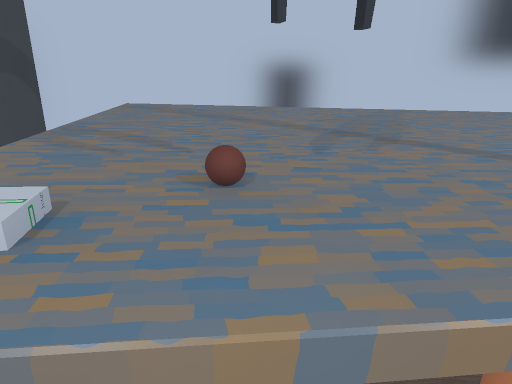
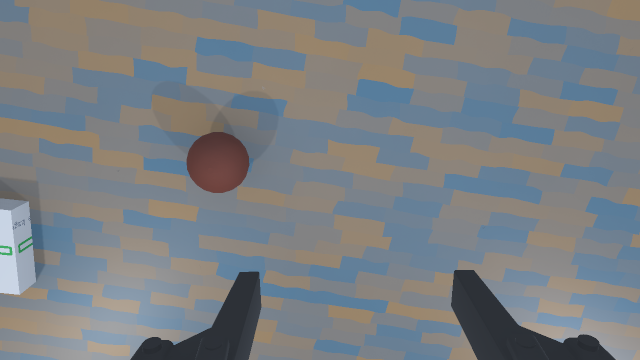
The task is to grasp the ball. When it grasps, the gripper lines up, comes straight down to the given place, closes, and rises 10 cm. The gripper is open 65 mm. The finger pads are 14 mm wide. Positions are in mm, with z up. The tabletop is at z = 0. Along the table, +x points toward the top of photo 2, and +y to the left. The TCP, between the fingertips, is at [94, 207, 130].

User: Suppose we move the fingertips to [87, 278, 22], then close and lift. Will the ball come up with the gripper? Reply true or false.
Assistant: false

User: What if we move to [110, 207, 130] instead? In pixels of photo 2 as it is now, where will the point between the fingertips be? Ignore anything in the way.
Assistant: [357, 247]

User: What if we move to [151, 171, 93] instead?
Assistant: [445, 105]
